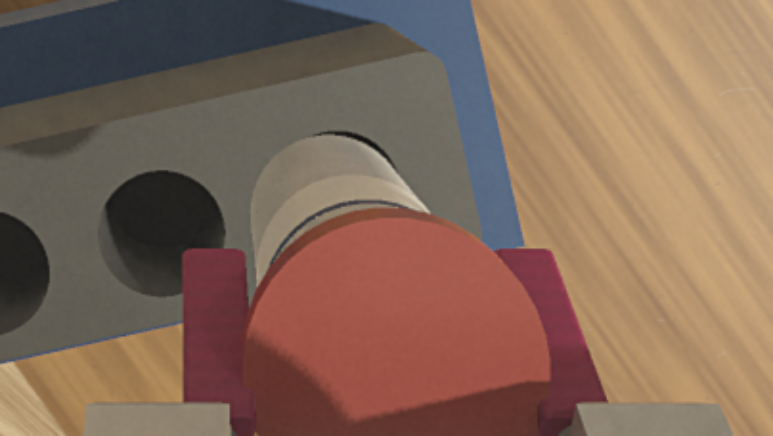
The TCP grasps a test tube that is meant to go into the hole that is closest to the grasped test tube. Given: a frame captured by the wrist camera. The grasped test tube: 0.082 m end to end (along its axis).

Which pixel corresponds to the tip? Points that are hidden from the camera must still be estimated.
[328, 212]
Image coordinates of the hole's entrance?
[337, 194]
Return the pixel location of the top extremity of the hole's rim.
[337, 130]
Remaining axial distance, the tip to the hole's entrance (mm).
52.5 mm
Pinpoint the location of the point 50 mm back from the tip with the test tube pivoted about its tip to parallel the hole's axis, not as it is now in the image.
[374, 312]
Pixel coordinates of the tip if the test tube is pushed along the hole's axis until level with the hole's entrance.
[298, 148]
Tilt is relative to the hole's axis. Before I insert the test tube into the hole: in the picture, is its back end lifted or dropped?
Lifted
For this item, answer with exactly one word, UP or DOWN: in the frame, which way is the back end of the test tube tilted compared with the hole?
UP
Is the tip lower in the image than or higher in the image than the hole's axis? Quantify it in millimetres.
Higher, 10.0 mm
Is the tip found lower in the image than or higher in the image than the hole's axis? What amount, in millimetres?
Higher, 10.0 mm
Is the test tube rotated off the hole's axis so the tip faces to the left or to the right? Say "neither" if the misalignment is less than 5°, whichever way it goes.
neither
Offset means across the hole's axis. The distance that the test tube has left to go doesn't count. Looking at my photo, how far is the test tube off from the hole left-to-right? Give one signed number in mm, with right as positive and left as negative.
-8.4 mm
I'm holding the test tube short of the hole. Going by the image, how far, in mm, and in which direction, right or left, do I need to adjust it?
8.4 mm, right
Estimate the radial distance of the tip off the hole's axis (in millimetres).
13.0 mm
